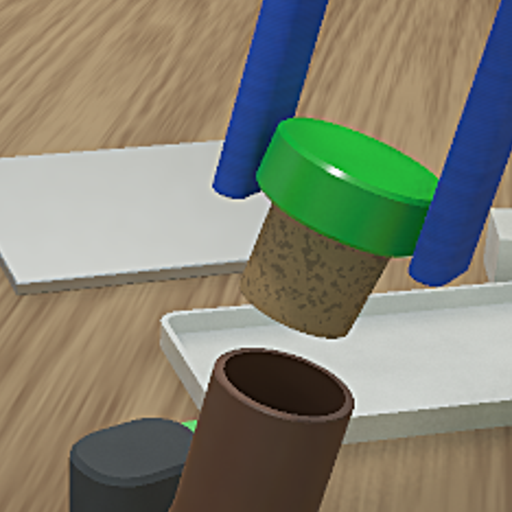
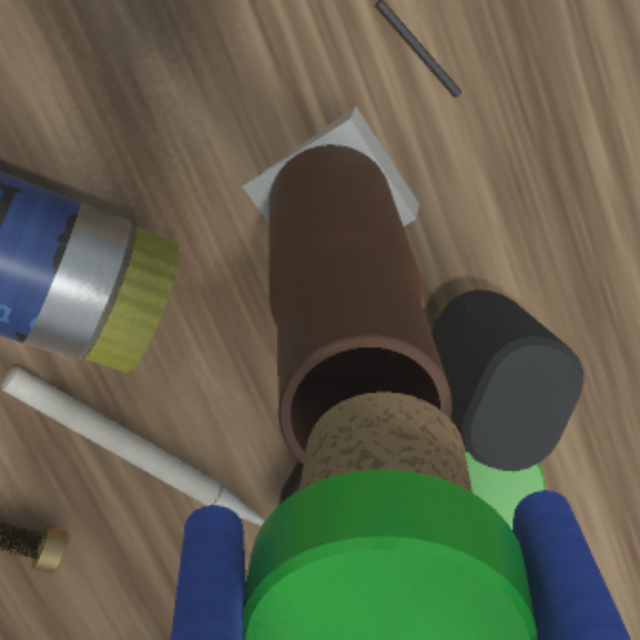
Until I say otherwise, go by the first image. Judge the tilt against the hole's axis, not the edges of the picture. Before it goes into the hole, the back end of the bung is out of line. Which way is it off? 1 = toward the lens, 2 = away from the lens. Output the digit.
2
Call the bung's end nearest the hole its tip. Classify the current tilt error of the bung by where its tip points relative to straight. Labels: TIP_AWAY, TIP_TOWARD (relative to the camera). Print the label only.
TIP_TOWARD
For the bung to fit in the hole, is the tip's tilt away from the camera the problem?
No
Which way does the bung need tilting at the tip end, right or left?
Right
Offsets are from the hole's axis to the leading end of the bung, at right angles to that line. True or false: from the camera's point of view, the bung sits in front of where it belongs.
True
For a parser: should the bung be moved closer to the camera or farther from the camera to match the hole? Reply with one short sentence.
It should be moved farther from the camera.
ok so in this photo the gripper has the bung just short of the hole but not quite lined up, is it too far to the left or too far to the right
too far to the left
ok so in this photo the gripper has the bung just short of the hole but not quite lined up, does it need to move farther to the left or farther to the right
farther to the right
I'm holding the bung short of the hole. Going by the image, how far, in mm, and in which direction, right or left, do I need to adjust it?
2.9 mm, right
